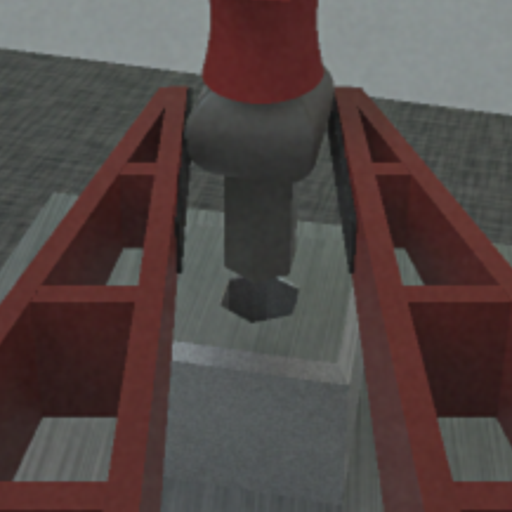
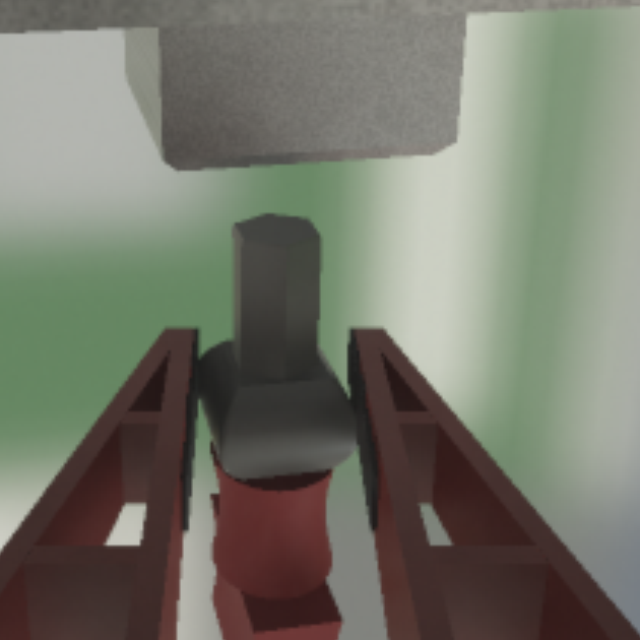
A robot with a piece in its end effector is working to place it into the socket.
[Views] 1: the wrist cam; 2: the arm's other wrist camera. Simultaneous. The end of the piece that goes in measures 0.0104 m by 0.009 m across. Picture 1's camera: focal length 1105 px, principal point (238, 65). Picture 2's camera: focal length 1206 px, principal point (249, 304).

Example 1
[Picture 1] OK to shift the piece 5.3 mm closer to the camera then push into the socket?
No. That move goes the wrong way. Shift the piece 5.3 mm farther from the camera. Then push it straight in.
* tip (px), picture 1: (260, 261)
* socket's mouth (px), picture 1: (259, 296)
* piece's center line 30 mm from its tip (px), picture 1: (263, 60)
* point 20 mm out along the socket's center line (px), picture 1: (261, 175)
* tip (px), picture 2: (276, 228)
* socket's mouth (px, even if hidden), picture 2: (275, 129)
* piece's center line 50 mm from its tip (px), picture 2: (271, 592)
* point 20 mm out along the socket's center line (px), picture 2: (273, 292)
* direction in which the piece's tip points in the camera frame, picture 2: [0.00, -0.90, -0.43]
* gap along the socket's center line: 9.8 mm
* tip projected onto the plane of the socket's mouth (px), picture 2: (277, 143)
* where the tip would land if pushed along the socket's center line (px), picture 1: (259, 319)

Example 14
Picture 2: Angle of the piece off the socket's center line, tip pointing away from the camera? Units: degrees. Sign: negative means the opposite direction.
-0.1

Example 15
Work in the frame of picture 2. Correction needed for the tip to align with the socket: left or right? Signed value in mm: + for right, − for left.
-0.3
